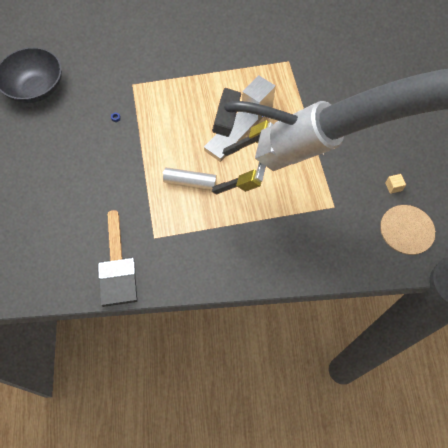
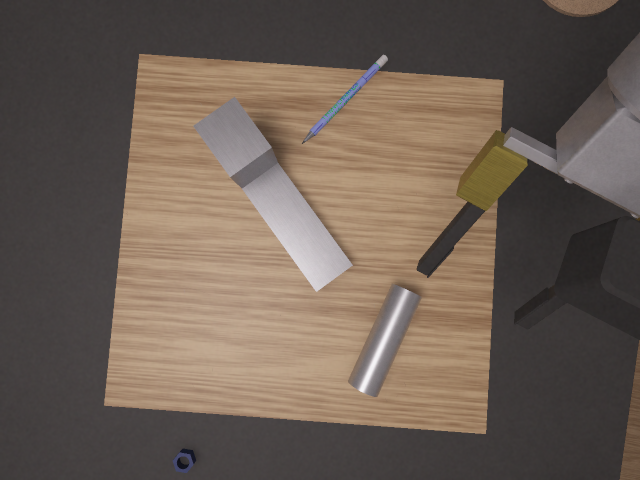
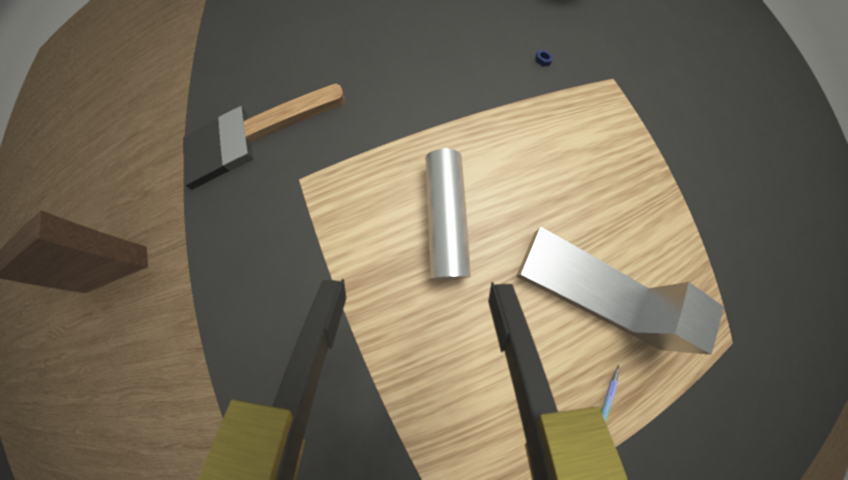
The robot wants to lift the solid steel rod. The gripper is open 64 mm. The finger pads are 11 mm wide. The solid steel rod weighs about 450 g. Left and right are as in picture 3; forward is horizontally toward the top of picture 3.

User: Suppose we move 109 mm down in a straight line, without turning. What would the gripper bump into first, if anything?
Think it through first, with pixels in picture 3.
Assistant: Path of the gripper's tip: (417, 291) to (417, 299)
Height above the table: 97 mm to -12 mm
After 94 mm, a finger hits the table at (461, 304).
Answer: The table
